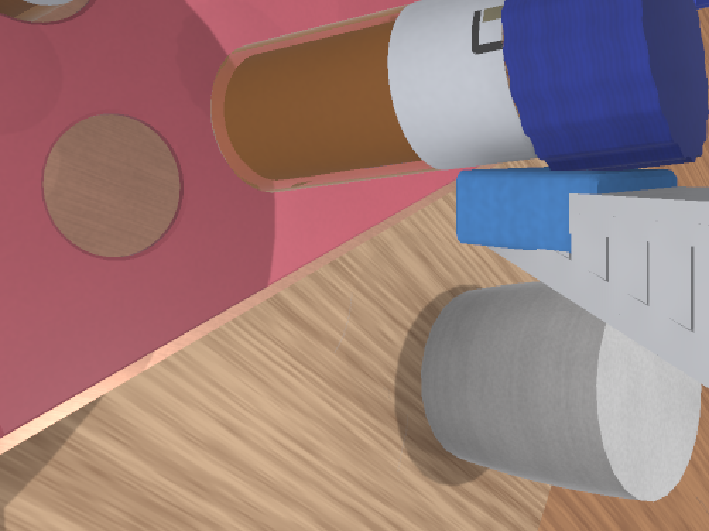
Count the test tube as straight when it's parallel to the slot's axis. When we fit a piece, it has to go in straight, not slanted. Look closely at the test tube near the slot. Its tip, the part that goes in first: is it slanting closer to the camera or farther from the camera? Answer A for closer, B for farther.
A
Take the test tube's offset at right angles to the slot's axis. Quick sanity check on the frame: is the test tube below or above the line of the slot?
Above
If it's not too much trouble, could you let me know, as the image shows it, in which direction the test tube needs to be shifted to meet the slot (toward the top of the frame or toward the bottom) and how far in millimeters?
Toward the bottom of the frame, 4 mm
